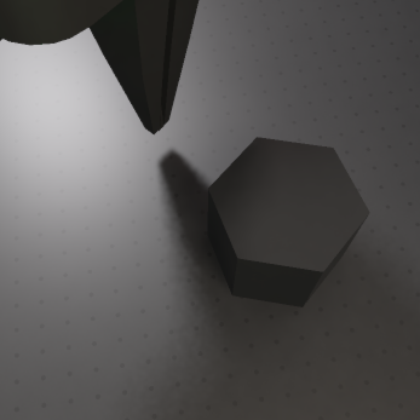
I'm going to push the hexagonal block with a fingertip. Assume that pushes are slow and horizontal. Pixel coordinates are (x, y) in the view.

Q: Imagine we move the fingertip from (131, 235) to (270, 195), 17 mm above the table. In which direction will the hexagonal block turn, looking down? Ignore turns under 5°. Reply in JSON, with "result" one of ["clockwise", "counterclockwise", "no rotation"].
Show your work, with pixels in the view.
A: In the view, it goes mostly right.
The center of mass is at (280, 225).
The push's line passes above the center of mass.
Pushing right, above the center of mass, turns it clockwise.
Answer: {"result": "clockwise"}
